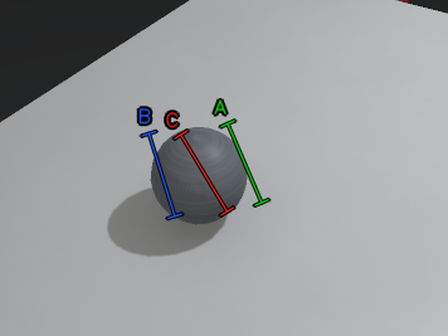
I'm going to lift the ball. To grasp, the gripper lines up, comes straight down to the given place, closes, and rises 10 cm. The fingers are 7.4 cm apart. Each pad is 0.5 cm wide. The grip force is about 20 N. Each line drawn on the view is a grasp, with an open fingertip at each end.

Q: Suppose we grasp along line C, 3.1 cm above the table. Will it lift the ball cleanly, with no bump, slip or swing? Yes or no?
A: Yes
